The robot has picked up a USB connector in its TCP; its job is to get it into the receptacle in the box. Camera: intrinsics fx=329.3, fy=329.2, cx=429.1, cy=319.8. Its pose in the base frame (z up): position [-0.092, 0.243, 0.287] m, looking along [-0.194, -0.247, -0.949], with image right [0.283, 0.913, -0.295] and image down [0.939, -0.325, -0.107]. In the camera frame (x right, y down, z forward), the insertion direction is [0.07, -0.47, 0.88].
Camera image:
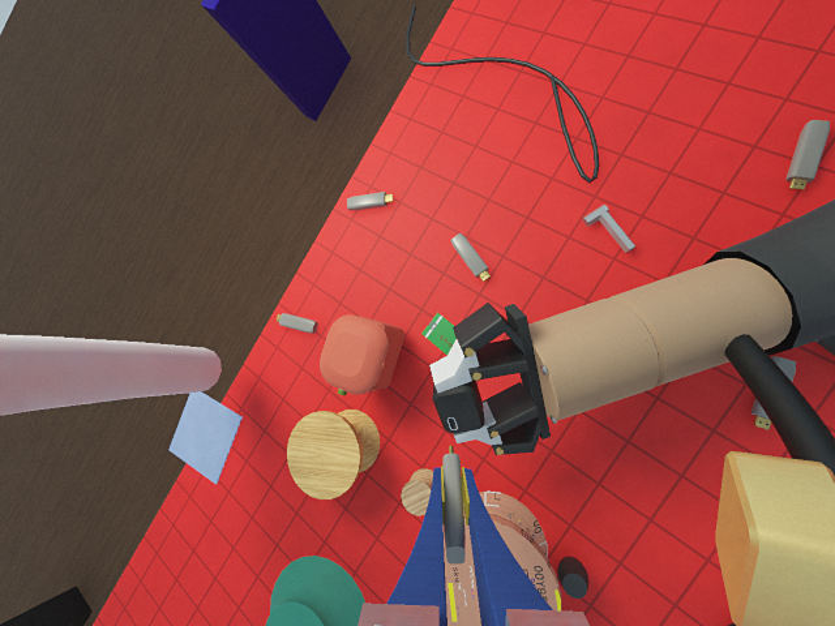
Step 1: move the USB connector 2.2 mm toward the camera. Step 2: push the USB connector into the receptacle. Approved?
No. That move goes the wrong way. Tilt the USB connector's tail end 3° left, pivoting on its tip. Turn it 13° counterclockwise, as seen from its tail end. Move the USB connector 2.2 mm away from the camera. Then push it straight in.

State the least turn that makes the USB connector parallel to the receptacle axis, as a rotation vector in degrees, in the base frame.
[2, 0, -2]

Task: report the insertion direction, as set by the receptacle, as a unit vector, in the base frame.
[-0.59, 0.00, -0.81]

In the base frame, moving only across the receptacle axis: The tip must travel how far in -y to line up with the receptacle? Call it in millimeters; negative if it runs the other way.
0.5

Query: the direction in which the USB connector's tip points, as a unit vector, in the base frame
[-0.59, -0.05, -0.81]

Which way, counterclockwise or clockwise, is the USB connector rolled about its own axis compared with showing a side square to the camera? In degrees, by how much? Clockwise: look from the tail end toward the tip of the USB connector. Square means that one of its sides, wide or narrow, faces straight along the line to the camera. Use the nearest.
Hard to tell from this view: probably between 4° clockwise and 24° counterclockwise. A closer look or another angle would help.

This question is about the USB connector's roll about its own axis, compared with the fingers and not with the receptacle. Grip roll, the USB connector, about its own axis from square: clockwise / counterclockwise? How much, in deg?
Hard to tell from this view: probably between 13° clockwise and 16° counterclockwise. I'd look again from closer, or from another side.

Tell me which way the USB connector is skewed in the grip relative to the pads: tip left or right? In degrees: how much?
0°

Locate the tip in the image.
[451, 451]

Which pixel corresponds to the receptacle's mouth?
[452, 423]

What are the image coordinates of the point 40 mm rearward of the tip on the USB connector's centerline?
[454, 532]

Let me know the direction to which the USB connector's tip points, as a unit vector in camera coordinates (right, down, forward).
[0.03, -0.45, 0.89]

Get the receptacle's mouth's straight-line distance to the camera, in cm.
19.5 cm

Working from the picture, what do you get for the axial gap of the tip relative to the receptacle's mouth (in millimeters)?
20.7 mm

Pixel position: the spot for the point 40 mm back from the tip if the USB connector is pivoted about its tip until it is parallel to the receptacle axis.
[449, 533]
